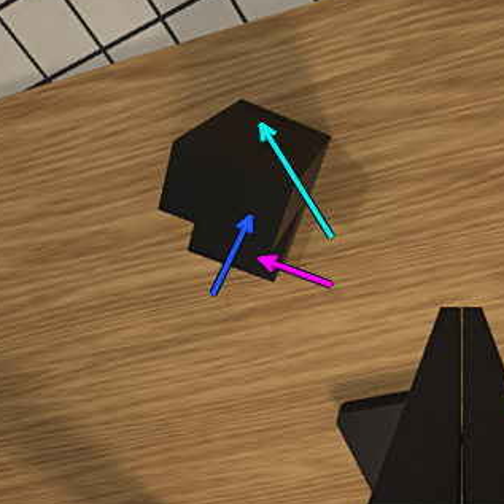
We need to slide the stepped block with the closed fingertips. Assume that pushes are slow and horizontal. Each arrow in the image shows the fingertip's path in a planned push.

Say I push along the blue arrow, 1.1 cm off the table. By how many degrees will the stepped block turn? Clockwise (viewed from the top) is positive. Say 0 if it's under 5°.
0
